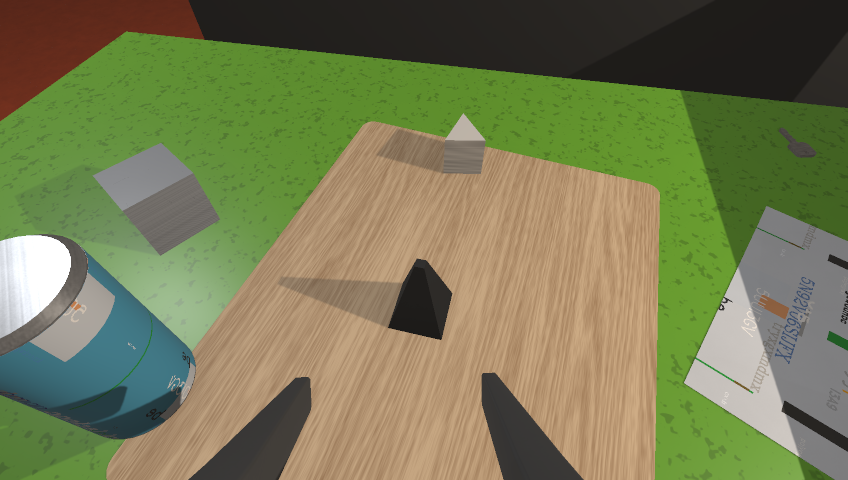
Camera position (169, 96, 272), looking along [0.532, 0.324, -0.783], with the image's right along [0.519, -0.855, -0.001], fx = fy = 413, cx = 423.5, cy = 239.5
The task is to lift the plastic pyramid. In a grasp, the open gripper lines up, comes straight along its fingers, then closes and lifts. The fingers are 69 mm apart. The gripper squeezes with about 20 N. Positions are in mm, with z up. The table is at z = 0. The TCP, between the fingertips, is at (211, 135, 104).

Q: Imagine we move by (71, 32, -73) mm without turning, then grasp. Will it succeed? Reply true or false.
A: false
